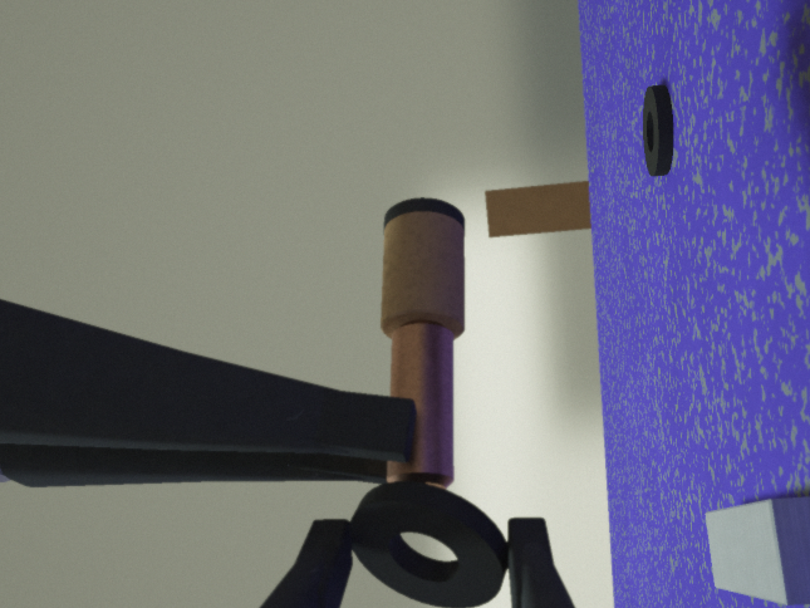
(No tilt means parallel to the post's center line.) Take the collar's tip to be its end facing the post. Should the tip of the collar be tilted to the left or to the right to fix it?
The tip should be tilted to the left.
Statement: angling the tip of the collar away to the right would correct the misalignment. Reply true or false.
false
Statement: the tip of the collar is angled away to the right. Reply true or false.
true
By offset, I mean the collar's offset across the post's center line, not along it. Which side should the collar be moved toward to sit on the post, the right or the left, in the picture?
left
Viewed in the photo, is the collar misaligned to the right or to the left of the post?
Right
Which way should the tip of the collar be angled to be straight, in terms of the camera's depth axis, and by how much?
Toward the camera, 26°
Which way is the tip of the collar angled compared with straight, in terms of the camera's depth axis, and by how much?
Away from the camera, 26°
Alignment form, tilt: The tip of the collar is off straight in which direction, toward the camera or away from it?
The tip is off straight by 26° away from the camera.
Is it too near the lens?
No
